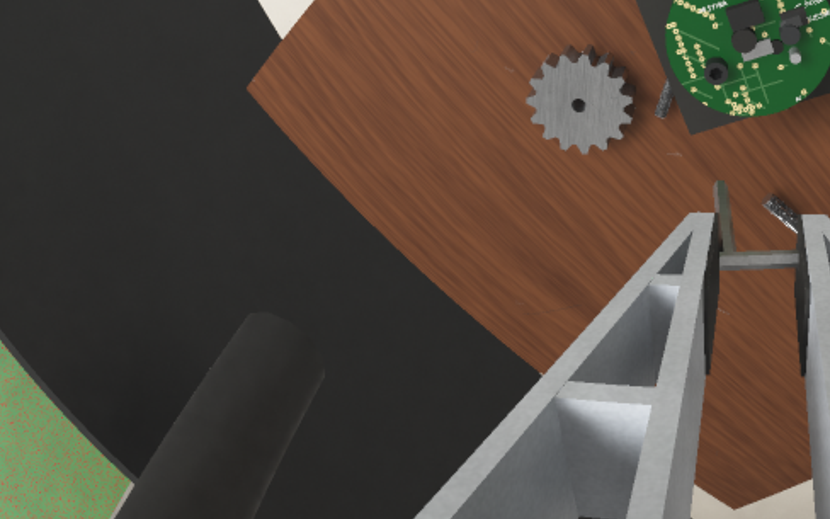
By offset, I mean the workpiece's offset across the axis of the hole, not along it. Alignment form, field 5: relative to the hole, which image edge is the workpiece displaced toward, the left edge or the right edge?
Right edge
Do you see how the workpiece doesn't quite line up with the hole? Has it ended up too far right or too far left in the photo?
It's ended up too far right.
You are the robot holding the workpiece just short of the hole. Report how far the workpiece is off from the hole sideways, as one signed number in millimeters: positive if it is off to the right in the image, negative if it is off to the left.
+2.4 mm
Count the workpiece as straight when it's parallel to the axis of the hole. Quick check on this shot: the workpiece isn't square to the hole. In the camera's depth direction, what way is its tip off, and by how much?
Away from the camera, 10°
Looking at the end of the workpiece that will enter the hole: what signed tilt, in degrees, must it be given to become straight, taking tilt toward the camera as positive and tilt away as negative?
10°
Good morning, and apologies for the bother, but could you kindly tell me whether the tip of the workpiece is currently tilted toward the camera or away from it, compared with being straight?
Away
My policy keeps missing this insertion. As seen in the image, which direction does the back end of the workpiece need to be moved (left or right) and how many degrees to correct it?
Left, 3 degrees
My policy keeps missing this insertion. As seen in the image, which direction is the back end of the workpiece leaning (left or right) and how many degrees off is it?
Right, 3 degrees
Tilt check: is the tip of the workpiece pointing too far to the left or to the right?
left
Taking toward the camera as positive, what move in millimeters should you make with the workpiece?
5.4 mm
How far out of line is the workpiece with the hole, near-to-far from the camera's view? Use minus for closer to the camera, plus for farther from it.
+5.4 mm
